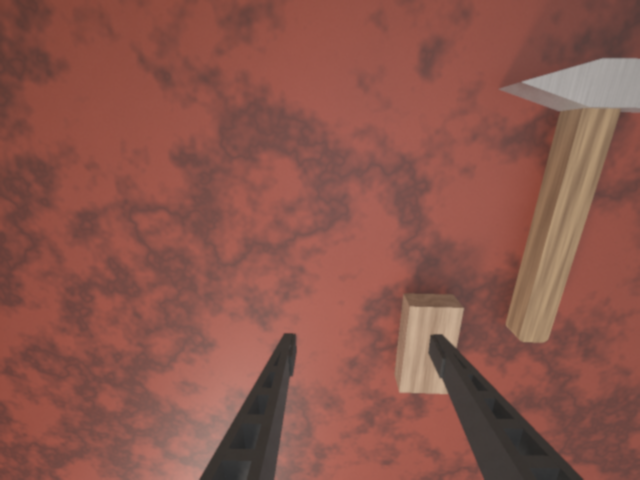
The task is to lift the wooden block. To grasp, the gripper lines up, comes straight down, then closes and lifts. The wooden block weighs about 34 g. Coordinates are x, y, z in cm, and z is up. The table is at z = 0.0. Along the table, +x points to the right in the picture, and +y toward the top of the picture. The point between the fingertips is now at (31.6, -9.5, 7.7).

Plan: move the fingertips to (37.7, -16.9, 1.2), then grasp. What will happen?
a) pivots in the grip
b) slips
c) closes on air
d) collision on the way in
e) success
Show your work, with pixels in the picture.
Open fingertips: (383, 369) and (469, 370)
Their height above the table: 1.2 cm
Way in: clear.
The fingers overlap it by 0.7 cm from their tips.
Width at the pads: 3.7 cm
Once gripped, the pads press on it head-on.
Weight: about 34 g
Center of mass: (425, 344), 2.2 cm horizontally from the middle of where it's gripped
The pads can hold that.
Answer: e
